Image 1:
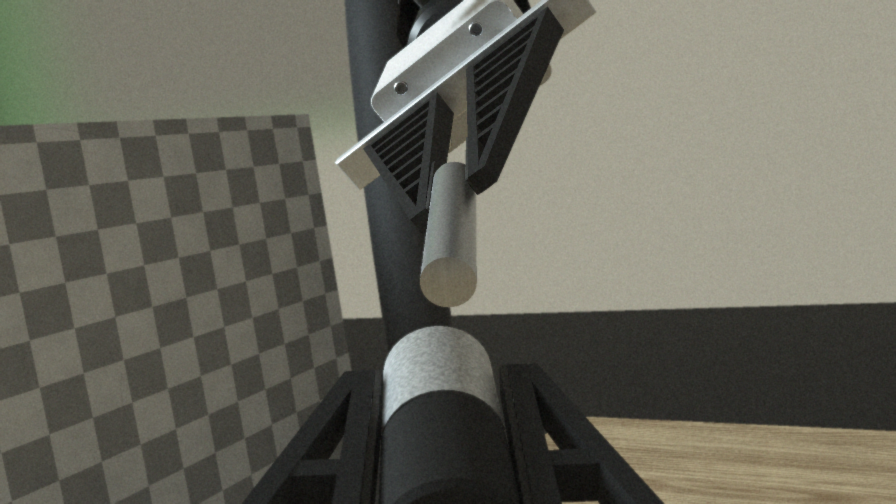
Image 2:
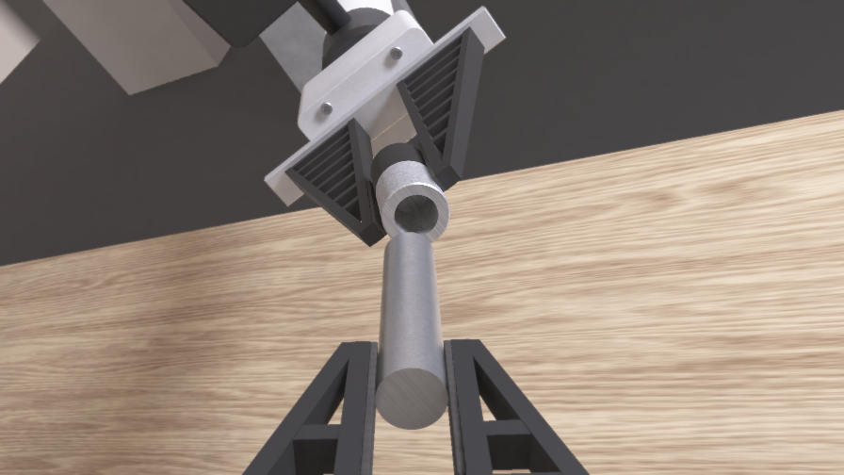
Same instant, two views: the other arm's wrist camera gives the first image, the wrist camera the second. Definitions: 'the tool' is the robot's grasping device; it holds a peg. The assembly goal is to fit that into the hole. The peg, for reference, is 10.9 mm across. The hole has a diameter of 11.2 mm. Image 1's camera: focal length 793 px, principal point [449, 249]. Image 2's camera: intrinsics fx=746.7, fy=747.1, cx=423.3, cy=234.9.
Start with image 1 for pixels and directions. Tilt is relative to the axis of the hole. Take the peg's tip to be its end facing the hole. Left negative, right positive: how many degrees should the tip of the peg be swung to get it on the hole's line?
5°

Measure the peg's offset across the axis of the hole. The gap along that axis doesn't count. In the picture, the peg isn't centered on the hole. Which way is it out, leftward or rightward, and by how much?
Rightward, 3.6 mm

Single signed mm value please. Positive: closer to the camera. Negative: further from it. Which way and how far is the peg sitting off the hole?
3.7

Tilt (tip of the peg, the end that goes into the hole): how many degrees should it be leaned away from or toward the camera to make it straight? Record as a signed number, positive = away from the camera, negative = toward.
-4°

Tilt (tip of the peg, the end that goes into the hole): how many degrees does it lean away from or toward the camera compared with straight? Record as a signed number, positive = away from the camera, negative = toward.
4°
